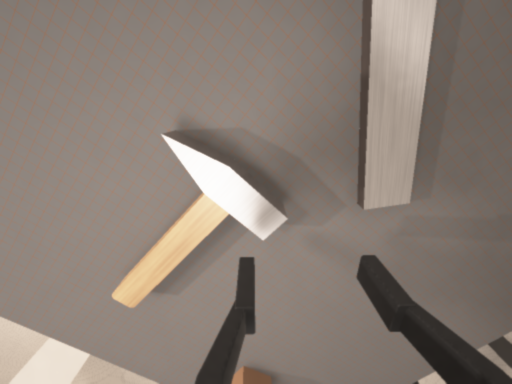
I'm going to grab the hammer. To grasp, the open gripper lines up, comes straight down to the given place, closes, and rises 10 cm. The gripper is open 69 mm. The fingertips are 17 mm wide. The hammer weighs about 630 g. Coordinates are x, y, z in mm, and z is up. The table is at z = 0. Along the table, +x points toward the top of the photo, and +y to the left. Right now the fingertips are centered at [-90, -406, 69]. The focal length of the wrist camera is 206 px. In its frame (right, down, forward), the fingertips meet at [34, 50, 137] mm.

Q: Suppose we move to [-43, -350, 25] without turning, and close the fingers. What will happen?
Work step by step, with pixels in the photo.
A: Open fingertips: [181, 180] and [270, 179]
Their height above the table: 25 mm
Way in: clear.
The fingers overlap it by 4 mm from their tips.
Width at the pads: 51 mm
Once gripped, the pads press on it about 10° from head-on.
Weight: about 630 g
Center of mass: [229, 194], 16 mm horizontally from the middle of where it's gripped
The pads can hold that.
Answer: It's held firmly, and lifts cleanly.
